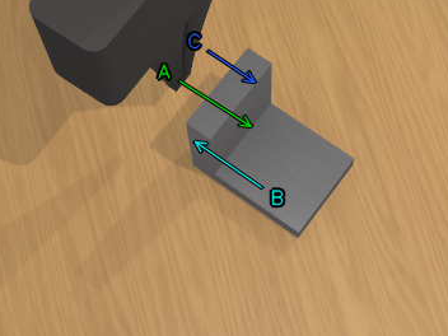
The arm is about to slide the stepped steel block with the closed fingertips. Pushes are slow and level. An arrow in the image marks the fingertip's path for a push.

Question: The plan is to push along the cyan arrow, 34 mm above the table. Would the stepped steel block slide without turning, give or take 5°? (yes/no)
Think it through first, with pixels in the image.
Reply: The push goes from (261, 187) to (195, 141).
In the image, it goes mostly left.
The center of mass is at (251, 136). Projected to the push's height, it's at (251, 128).
The push's line passes below the center of mass.
Pushing left, below the center of mass, turns it clockwise.
Answer: no
